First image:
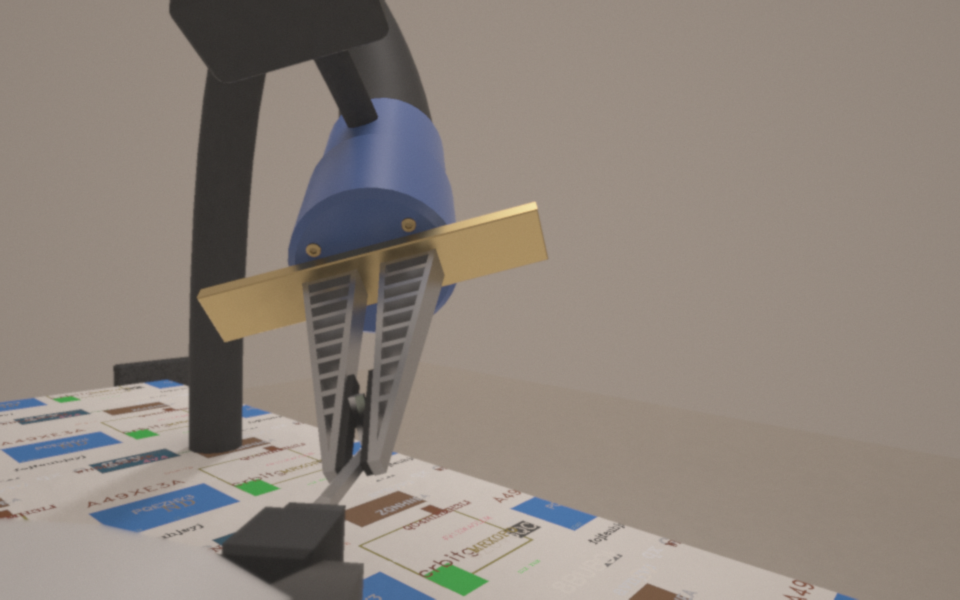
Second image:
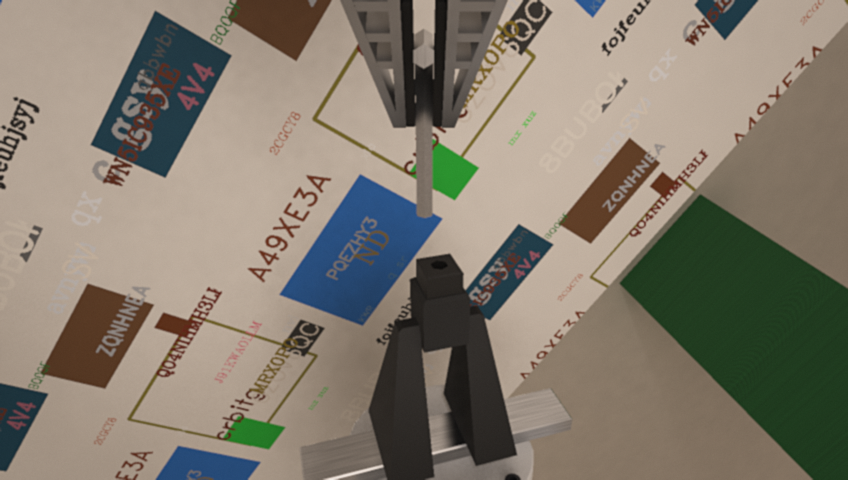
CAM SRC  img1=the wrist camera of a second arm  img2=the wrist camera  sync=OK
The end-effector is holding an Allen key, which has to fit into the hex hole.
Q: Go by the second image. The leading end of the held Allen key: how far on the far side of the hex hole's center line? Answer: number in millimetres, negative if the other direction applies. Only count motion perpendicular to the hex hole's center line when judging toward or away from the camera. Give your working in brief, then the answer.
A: The second image: tip at (424, 214), hex hole at (439, 265)
The first image: tip at (322, 506), hex hole at (317, 532)
Let g be the gap along the axis, d the offset away from the second image's camera, and s the offset to the right in the second image
s ≈ -3.7 mm
In the second image it looks 12.8 mm out along the axis: 0.85 g + 0.52 d + 0.01 s = 12.8
In the first image it looks -2.5 mm across the axis (right is positive): 0.81 d + 0.58 s = -2.5
Solving: g = 15.4 mm, d = -0.4 mm
Answer: -0.4

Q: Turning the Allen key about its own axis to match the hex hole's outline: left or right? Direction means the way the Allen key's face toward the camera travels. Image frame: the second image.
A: Right

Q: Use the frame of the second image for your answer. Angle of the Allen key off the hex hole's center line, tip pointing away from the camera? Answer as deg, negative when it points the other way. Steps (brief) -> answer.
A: If it were straight, the Allen key would be seen about 64° from end-on
It's seen about 62° from end-on
Its rear end leans 64 - 62 = 2° closer to the camera, so its tip points farther from the camera
Answer: +2

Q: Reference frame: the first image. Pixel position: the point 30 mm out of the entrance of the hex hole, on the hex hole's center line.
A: (359, 481)

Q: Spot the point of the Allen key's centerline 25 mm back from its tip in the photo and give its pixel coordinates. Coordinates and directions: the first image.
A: (354, 468)

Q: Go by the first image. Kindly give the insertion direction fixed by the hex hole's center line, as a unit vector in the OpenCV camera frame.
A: [-0.06, 0.02, -1.00]

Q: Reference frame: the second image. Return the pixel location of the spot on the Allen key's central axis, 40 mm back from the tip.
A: (423, 50)

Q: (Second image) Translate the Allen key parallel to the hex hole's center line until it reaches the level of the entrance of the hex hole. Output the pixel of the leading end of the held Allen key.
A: (425, 265)

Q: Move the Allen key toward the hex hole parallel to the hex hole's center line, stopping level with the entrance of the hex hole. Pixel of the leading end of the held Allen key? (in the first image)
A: (296, 536)

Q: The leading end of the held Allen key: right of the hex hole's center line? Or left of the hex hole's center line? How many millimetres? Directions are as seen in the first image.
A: Left, 3.7 mm

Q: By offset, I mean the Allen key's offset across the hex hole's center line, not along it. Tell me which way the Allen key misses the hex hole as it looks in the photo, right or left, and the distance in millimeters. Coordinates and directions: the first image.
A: Left, 3.7 millimeters
